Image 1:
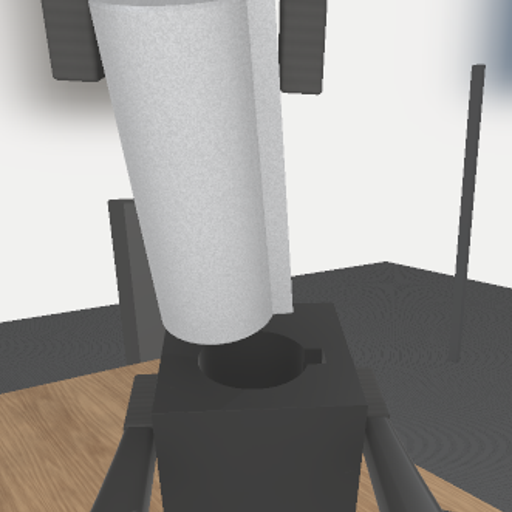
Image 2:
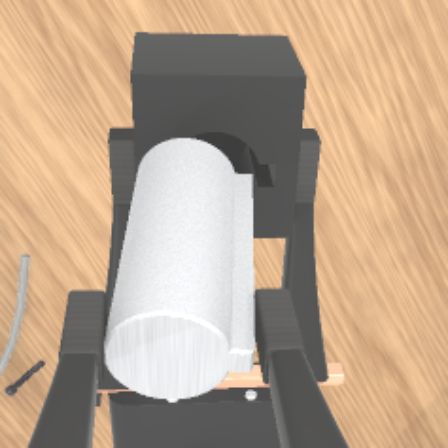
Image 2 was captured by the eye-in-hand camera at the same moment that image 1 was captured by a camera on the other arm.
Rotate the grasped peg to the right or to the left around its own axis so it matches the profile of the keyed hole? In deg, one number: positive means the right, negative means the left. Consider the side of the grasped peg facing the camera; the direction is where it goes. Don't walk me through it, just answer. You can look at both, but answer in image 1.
1
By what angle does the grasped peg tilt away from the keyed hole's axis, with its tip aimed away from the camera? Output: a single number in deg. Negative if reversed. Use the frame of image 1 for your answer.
7
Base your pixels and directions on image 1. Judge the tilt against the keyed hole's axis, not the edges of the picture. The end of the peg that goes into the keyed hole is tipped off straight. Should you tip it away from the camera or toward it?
toward
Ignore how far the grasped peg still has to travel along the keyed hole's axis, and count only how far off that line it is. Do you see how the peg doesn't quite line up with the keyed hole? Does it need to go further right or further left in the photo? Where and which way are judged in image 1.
It needs to go further right.
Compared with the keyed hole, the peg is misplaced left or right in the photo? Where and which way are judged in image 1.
Left
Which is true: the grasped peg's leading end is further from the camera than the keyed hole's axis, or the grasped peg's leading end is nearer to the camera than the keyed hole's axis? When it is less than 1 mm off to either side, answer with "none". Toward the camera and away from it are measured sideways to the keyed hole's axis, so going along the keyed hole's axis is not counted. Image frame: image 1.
further
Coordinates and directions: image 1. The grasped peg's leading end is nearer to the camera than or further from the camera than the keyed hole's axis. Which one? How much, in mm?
4.8 mm further
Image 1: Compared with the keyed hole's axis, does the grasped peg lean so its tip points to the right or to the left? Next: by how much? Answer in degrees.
5 deg right
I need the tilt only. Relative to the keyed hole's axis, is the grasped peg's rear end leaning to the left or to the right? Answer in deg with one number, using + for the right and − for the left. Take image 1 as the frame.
-5
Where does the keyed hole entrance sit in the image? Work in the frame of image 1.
(253, 357)
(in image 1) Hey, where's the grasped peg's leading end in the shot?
(218, 311)
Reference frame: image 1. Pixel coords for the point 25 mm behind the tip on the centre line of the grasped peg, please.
(206, 232)
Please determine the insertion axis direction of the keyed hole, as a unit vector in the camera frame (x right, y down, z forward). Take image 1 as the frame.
[-0.06, 0.85, 0.53]
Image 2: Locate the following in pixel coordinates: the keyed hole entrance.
(213, 176)
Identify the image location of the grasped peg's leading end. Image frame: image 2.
(186, 179)
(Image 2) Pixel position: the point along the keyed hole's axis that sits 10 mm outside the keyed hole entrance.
(215, 189)
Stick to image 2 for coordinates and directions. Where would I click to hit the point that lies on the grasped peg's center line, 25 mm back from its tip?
(182, 227)
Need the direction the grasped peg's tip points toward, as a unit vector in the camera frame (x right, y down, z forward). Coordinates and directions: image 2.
[-0.01, -0.68, 0.74]
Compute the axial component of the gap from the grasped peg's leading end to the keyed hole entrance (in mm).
12.6
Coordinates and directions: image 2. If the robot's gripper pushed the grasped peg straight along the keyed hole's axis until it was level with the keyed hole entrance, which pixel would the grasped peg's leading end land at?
(186, 162)
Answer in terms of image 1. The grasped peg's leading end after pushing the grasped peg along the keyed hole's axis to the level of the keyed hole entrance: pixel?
(220, 350)
